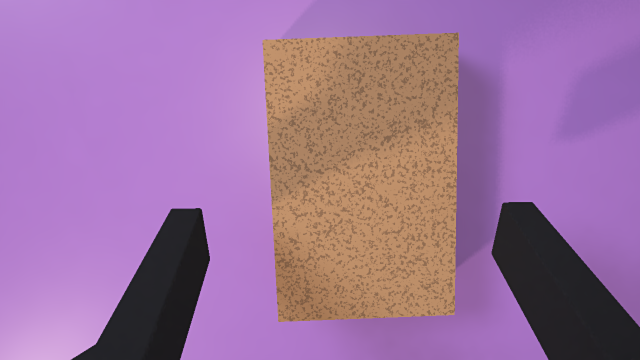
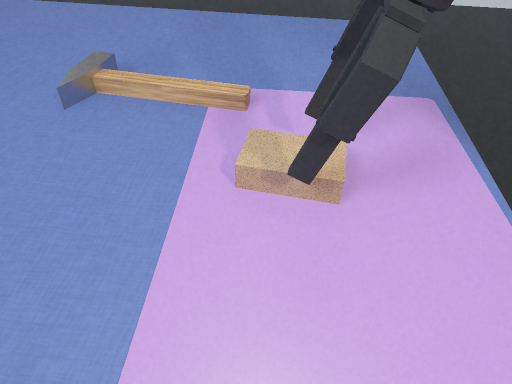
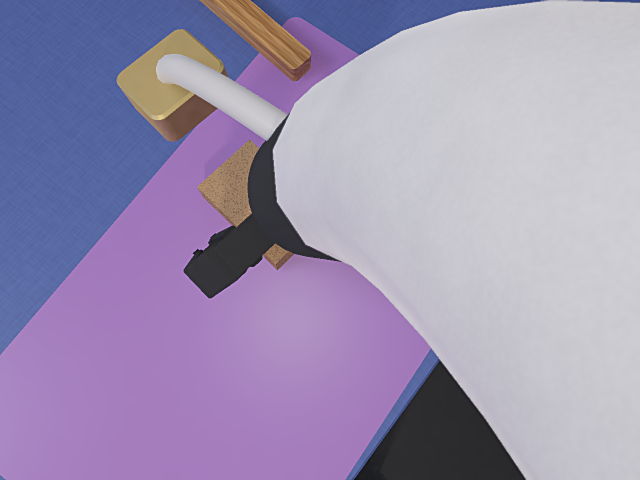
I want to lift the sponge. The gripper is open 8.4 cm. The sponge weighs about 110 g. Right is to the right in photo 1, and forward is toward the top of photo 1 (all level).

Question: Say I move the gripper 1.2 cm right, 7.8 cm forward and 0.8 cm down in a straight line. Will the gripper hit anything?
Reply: No
